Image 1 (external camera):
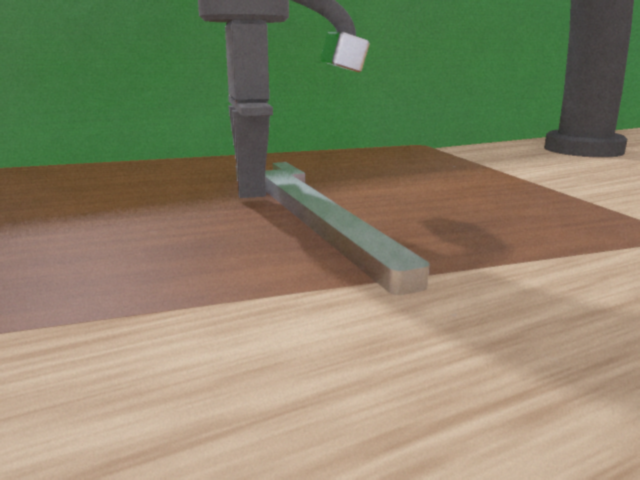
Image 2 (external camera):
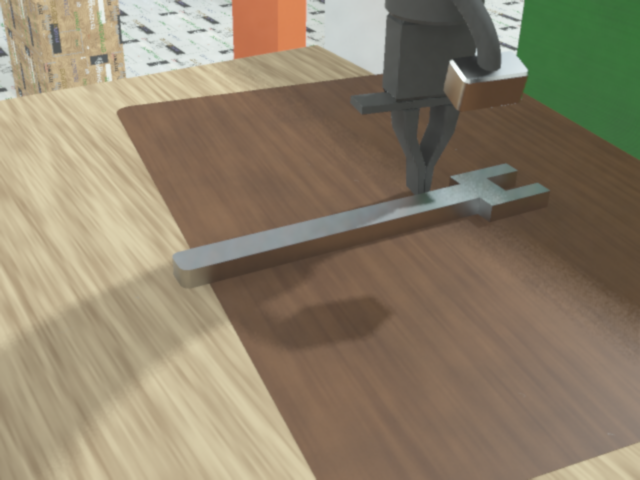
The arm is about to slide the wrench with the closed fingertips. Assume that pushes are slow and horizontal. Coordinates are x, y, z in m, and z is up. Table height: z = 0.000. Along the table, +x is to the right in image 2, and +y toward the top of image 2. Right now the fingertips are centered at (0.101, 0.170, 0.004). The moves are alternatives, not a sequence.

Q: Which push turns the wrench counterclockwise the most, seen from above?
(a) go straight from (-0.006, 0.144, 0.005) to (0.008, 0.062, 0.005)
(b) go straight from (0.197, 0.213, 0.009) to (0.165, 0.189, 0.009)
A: (a)

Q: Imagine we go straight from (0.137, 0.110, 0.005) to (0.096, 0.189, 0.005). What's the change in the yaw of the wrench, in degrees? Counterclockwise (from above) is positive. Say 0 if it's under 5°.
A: 27

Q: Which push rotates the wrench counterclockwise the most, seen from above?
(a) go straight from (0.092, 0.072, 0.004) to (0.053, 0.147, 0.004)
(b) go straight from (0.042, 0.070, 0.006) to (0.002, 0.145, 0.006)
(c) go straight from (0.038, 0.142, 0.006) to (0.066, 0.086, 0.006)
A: (c)

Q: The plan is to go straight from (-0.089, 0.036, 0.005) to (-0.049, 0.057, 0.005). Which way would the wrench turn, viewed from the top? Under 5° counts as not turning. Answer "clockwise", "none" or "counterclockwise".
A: none

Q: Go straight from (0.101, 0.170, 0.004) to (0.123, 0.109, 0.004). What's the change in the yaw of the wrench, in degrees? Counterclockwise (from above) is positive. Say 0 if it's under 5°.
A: -22

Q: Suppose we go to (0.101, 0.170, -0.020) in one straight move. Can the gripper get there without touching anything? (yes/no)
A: no

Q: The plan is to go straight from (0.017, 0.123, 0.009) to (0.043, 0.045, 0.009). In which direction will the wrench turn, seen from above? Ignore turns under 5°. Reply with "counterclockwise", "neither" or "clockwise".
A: counterclockwise

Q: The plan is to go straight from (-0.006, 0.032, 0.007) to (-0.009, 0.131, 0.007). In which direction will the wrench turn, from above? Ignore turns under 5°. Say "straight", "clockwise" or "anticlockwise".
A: clockwise

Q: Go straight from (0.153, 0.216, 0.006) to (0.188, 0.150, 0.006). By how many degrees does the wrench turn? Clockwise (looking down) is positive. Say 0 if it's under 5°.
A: 20

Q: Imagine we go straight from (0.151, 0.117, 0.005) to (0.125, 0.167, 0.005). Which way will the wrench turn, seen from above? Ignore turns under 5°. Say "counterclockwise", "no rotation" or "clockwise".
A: counterclockwise
